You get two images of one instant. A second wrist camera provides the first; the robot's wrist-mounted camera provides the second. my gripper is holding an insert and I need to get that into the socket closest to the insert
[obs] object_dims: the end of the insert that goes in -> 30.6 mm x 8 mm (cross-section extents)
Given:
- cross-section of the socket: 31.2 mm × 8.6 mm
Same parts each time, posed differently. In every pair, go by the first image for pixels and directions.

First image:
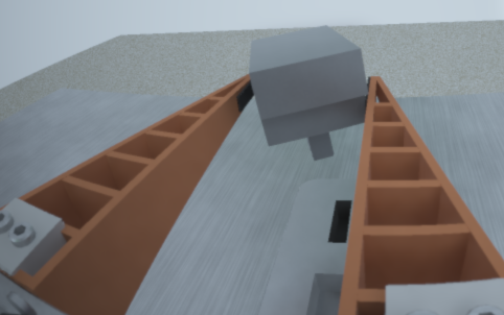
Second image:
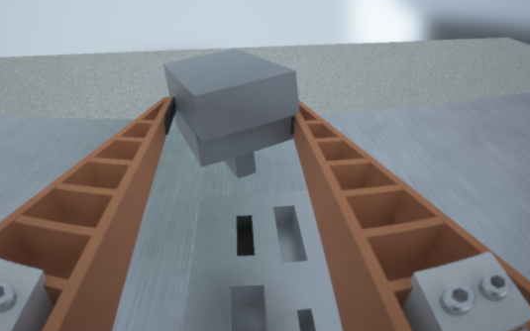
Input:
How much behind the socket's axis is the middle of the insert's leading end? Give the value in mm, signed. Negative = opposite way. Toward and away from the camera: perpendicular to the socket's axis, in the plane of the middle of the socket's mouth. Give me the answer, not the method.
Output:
-4.4

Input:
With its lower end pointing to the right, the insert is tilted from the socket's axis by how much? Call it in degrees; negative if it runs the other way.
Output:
5

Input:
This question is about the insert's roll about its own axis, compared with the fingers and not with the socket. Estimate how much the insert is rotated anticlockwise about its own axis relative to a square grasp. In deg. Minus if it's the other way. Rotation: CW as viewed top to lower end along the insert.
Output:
20

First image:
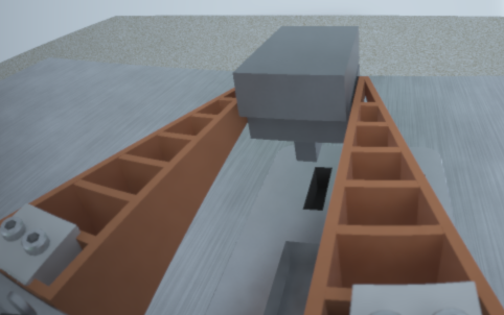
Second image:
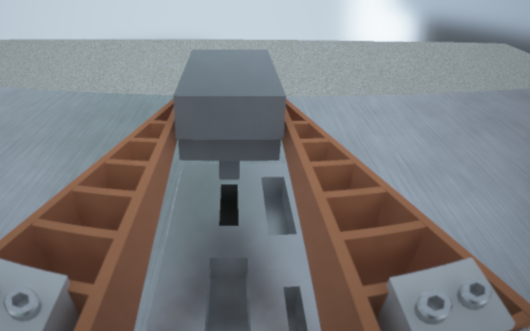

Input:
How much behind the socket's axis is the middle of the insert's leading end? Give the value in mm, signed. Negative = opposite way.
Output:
0.0

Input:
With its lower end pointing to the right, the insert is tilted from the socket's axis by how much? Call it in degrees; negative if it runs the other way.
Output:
0

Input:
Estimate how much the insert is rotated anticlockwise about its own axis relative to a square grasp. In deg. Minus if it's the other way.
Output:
0
